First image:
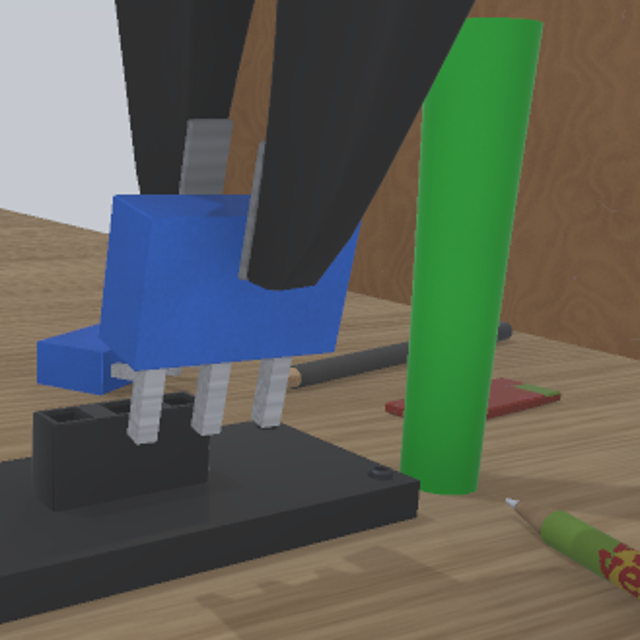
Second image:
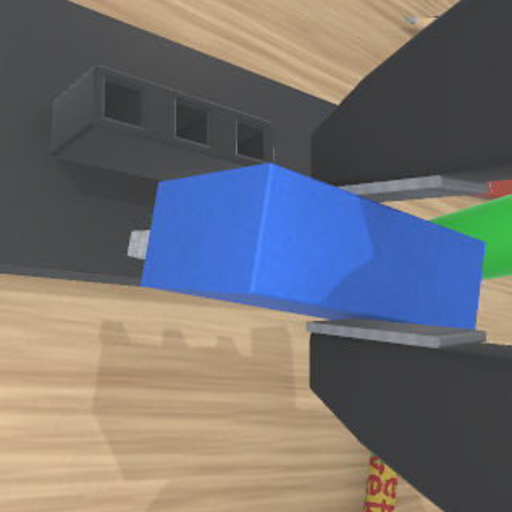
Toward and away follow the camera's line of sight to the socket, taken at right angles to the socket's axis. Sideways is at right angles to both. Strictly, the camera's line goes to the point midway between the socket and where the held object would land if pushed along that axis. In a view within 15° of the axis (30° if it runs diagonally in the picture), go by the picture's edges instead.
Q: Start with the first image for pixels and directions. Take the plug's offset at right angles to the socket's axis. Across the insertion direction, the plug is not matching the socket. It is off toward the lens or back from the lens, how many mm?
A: Toward the lens, 18.7 mm.
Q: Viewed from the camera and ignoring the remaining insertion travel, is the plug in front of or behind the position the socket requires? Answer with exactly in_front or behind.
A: in_front
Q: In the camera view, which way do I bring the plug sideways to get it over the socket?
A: To the left
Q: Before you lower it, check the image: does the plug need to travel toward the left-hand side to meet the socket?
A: Yes
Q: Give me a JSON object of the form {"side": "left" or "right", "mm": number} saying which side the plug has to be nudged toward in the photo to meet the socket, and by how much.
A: {"side": "left", "mm": 14.5}
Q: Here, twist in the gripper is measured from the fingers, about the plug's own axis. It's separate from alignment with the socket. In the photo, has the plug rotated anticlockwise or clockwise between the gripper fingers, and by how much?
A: It has rotated 11° clockwise between the fingers.
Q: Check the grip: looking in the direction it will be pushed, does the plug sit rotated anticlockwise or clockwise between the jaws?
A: It sits rotated clockwise between the jaws.
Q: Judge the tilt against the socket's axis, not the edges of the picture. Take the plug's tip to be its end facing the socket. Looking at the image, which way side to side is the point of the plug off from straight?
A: Left
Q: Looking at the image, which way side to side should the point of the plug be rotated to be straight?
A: Right
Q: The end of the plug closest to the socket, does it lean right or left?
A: It leans left.
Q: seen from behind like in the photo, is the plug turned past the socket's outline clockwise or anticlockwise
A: clockwise
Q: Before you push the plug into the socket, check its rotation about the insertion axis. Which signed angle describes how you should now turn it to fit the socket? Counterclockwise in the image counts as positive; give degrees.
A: +4°
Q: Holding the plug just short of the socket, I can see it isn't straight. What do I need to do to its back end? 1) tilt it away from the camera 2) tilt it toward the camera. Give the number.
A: 1
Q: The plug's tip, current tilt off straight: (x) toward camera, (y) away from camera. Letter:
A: y
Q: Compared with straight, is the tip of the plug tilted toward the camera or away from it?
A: The tip is tilted 9° away from the camera.
